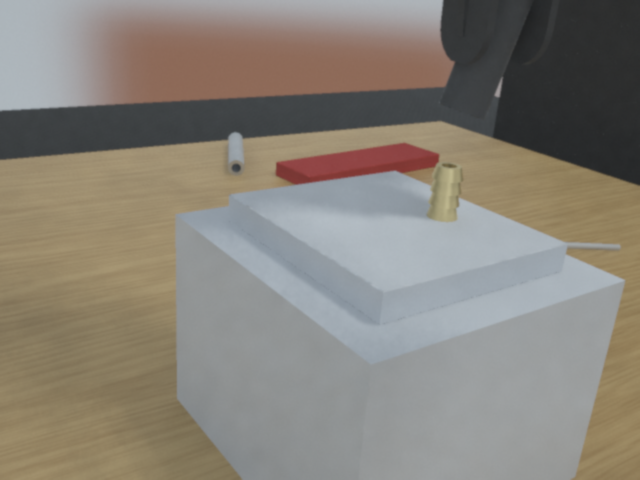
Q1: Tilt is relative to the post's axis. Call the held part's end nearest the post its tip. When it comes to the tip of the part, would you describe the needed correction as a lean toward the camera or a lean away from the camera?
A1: Away
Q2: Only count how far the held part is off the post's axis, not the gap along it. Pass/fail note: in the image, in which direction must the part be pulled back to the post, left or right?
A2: Left
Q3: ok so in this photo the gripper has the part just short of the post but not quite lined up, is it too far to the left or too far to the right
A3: too far to the right
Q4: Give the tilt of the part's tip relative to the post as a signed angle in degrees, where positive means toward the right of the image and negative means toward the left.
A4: -14°
